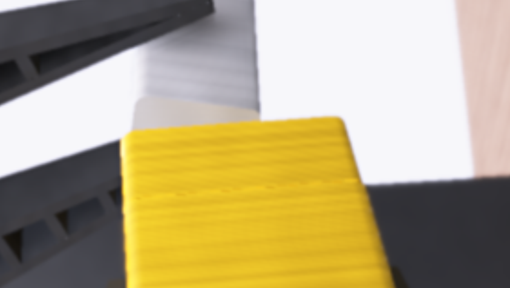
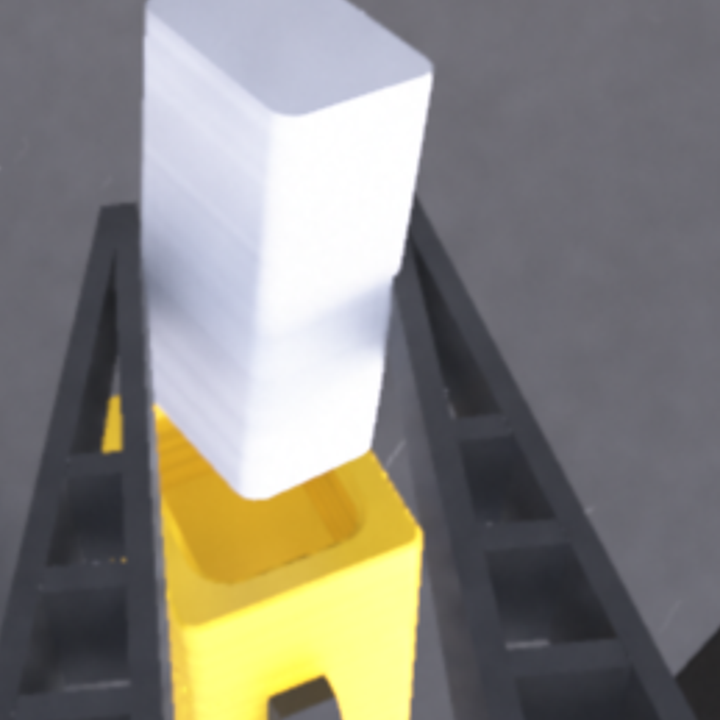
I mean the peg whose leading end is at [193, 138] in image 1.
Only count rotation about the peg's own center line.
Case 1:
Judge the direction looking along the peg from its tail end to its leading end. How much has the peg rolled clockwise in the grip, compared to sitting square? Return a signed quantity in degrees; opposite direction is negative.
-30
